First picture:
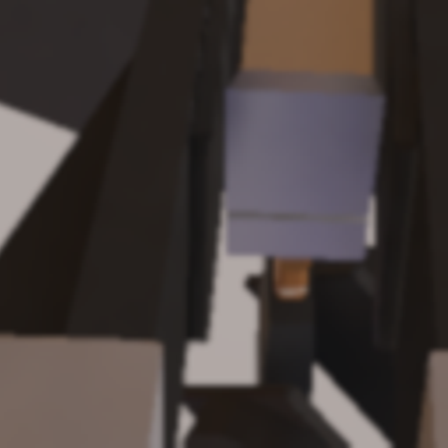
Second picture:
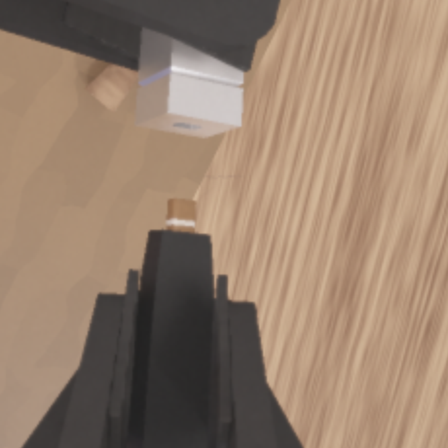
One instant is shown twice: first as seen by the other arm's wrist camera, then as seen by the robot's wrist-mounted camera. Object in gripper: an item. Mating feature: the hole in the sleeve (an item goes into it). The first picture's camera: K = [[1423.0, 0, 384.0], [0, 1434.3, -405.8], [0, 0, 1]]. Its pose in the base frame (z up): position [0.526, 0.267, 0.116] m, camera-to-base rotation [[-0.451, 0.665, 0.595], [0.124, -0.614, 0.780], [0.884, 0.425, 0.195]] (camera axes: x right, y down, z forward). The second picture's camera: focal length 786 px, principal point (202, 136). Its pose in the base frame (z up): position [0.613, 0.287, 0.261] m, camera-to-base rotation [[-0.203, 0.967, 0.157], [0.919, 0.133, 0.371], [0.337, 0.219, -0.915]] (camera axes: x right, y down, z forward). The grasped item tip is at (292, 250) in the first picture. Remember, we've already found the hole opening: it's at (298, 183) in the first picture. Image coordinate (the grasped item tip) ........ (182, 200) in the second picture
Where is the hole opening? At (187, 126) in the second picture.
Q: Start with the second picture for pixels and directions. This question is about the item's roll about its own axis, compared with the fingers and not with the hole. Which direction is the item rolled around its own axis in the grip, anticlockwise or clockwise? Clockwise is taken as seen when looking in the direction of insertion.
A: Clockwise

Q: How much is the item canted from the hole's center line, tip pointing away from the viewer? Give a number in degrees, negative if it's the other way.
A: 0

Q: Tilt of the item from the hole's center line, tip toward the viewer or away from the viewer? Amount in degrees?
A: 0 deg
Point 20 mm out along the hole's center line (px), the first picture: (291, 299)
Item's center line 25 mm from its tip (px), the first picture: (282, 375)
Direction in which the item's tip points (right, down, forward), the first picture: [0.08, -0.77, -0.63]
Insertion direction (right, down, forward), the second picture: [0.06, -0.98, 0.21]
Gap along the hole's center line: 11 mm
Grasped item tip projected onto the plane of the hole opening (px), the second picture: (186, 126)
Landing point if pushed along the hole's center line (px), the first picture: (296, 183)
